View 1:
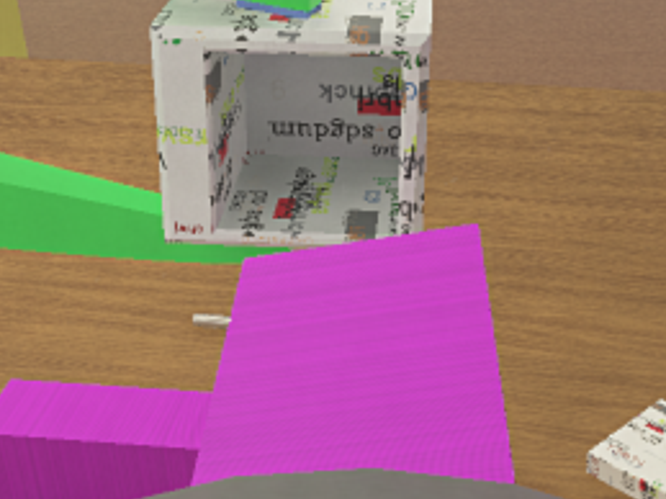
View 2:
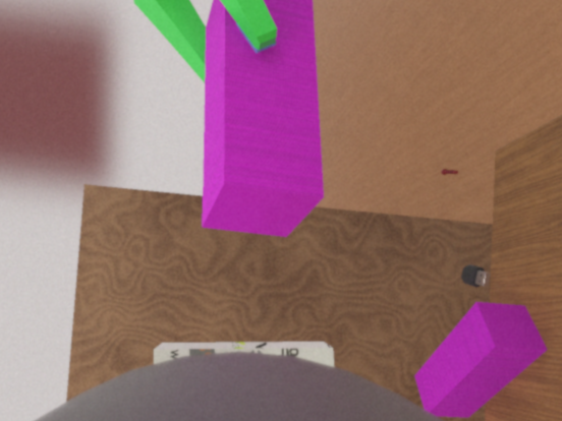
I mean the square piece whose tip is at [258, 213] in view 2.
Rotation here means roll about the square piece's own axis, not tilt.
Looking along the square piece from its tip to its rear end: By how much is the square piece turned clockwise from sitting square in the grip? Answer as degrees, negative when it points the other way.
11
